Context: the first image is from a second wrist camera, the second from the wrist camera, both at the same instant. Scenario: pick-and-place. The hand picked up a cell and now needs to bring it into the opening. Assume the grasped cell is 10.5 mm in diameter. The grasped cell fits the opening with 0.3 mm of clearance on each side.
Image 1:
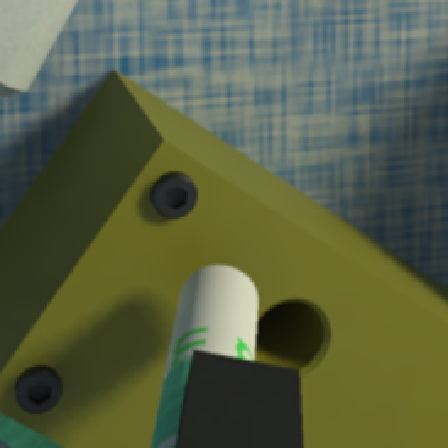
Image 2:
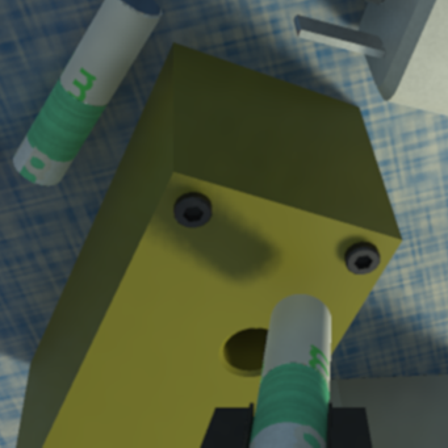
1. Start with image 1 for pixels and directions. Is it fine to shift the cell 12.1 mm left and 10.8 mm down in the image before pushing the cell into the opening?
Not yet. That move goes the wrong way. Tilt the cell's rear end 17° right and 6° up in the image, pivoting on its tip. Move the cell 12.1 mm right and 10.8 mm down in the image. Then push it straight in.
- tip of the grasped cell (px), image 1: (218, 299)
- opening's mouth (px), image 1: (289, 339)
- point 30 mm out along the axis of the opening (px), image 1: (361, 445)
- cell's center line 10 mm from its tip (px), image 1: (213, 339)
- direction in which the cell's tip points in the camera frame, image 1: [0.00, -0.26, 0.97]
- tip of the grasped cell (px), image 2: (301, 320)
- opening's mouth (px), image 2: (253, 352)
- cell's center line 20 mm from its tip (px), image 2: (294, 385)
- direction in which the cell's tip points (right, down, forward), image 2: [0.00, -0.26, 0.97]
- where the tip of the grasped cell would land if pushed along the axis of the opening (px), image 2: (296, 291)
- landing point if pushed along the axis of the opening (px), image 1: (206, 278)
